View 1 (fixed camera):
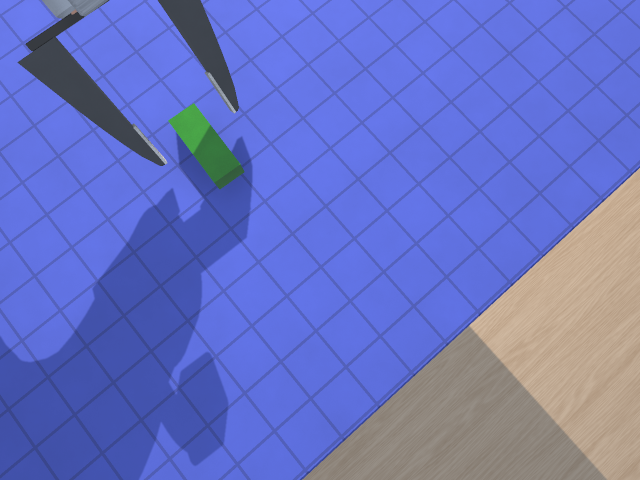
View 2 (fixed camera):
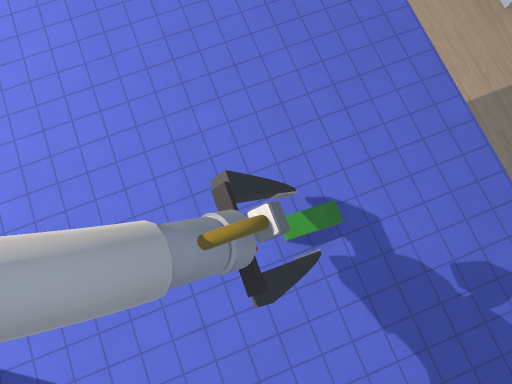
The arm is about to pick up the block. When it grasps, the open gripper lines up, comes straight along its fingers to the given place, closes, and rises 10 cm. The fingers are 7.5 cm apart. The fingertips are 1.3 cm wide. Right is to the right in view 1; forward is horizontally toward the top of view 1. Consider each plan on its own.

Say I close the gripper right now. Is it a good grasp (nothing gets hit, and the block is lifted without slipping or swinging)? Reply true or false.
true

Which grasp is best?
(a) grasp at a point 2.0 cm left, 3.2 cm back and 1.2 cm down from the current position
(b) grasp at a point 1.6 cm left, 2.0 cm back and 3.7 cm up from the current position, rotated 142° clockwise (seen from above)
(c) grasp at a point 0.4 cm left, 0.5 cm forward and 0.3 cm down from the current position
(c)

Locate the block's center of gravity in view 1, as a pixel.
(207, 146)

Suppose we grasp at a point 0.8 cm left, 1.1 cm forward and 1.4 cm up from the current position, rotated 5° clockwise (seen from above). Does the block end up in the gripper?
No

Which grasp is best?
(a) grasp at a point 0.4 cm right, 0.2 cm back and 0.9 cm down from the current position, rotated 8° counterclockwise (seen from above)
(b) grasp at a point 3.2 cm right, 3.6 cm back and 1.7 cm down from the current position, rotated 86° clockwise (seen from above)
(a)
